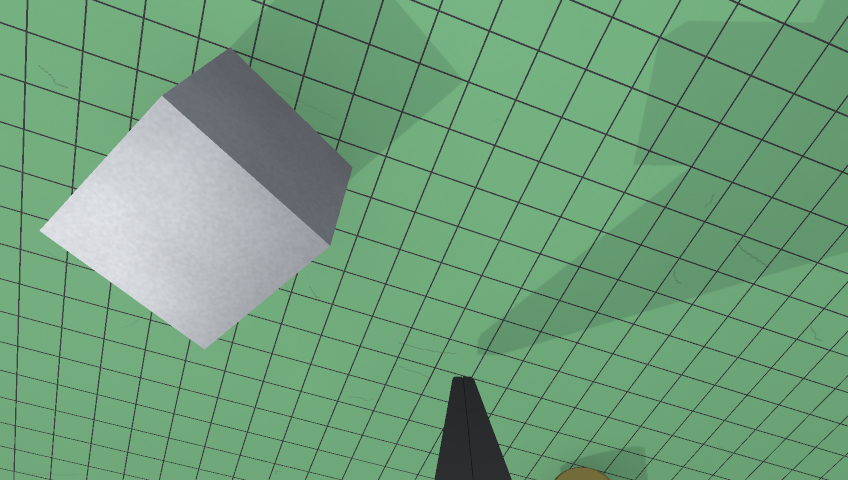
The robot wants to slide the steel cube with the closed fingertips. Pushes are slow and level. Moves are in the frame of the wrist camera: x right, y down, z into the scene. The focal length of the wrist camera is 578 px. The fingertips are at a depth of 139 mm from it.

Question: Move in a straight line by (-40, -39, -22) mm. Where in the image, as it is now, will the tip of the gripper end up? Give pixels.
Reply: (270, 216)

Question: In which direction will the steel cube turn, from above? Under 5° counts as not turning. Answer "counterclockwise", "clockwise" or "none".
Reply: none
